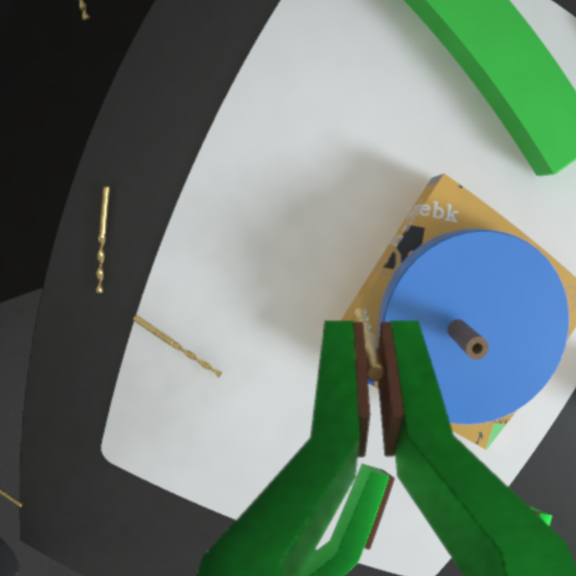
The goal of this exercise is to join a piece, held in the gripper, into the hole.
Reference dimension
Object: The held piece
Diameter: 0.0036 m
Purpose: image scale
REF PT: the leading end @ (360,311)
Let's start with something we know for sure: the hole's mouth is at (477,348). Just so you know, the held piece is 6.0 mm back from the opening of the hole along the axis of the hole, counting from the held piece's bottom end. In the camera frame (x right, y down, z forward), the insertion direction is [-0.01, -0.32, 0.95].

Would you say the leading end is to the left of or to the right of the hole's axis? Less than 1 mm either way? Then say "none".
Left
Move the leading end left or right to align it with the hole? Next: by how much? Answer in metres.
Right, 0.041 m
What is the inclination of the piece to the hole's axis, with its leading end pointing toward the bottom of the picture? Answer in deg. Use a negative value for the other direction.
-0.3
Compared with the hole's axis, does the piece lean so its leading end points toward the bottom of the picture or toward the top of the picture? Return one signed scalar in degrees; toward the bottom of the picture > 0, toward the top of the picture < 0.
-0.3
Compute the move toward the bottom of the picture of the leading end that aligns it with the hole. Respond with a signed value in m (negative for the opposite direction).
0.014
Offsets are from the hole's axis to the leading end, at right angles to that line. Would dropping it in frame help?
Yes
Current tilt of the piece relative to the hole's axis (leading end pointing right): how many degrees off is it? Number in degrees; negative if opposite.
1.1
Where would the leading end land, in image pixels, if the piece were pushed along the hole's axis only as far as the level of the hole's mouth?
(359,306)
